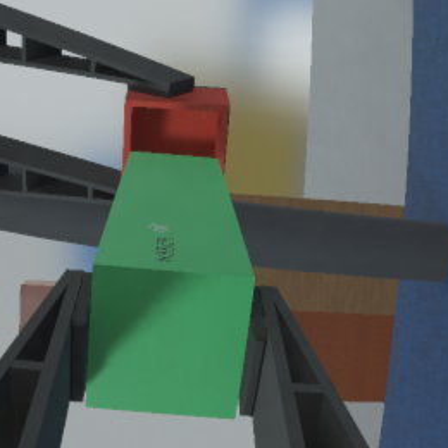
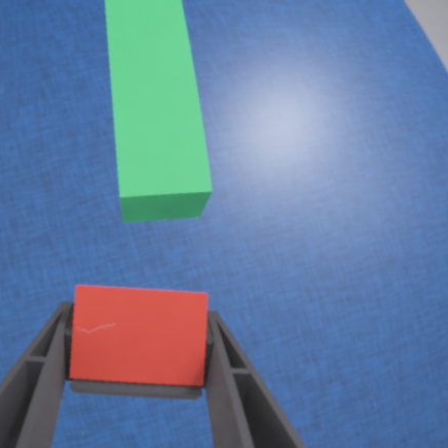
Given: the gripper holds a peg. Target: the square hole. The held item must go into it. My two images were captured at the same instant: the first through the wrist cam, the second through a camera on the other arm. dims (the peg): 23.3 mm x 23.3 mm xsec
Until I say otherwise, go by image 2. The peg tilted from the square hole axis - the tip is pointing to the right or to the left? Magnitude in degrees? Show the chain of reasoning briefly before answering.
Tip at [163, 208]
50 mm back along its center line: [147, 60]
If it were straight, that would be at [169, 60]
The difference has a component of 22.2 px to the left
At about 3.21 px/mm, that's 22.2 / 3.21 = 6.9 mm
Its rear end leans asin(6.9 / 50) = 8° that way, so its tip points to the right
So: right, 8 degrees
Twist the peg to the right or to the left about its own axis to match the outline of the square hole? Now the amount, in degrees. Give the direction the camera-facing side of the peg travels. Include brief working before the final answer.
Across its tip, its midline runs from [121, 211] to [205, 205]
Matched to the square hole, that would run from [121, 210] to [205, 205]
So it's rolled about 1° to the left
So: right, 1 degree
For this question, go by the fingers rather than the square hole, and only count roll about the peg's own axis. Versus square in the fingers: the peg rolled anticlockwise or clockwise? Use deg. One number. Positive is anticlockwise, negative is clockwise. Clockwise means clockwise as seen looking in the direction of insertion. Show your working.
Across its tip, its midline runs from [121, 211] to [205, 205]
Square in the fingers, that would run from [121, 211] to [205, 205]
So it's rolled about 0°
So: 0
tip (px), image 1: [170, 197]
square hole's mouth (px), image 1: [174, 152]
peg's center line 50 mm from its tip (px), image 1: [169, 251]
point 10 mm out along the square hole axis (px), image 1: [173, 162]
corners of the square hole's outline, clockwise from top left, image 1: [131, 106], [222, 112], [215, 196], [128, 190]
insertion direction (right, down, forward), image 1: [0.06, -0.47, 0.88]
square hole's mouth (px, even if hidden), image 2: [140, 295]
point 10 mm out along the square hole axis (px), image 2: [142, 259]
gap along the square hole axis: 24.7 mm
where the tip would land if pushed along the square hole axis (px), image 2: [159, 296]
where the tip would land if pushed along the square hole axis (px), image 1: [171, 167]
